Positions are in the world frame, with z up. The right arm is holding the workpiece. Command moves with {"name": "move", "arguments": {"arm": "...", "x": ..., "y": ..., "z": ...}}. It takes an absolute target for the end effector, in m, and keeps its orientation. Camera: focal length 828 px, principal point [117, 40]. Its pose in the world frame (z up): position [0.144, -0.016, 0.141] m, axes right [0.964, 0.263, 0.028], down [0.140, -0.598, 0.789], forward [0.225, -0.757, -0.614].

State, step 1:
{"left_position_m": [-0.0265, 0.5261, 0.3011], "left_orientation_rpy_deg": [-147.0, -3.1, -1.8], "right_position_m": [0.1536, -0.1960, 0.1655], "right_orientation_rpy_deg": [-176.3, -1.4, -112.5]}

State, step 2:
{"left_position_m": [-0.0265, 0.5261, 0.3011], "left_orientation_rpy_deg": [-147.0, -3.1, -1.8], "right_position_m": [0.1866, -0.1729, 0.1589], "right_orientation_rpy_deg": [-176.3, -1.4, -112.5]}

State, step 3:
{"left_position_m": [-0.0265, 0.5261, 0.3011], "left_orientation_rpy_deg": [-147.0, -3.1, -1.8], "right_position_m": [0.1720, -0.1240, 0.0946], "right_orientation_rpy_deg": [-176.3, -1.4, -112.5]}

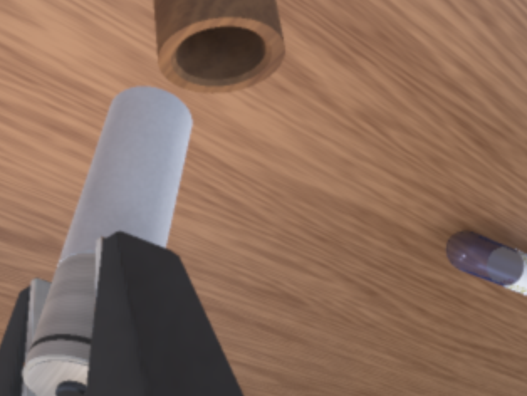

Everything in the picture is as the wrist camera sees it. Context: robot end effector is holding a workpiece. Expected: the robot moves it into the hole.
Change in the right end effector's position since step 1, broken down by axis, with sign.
[0.0184, 0.0720, -0.0709]

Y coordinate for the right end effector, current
-0.1240 m

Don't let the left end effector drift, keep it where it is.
{"name": "move", "arguments": {"arm": "left", "x": -0.0265, "y": 0.5261, "z": 0.3011}}

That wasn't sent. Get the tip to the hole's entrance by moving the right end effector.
{"name": "move", "arguments": {"arm": "right", "x": 0.1797, "y": -0.1097, "z": 0.0912}}

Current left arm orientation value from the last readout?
[-147.0, -3.1, -1.8]
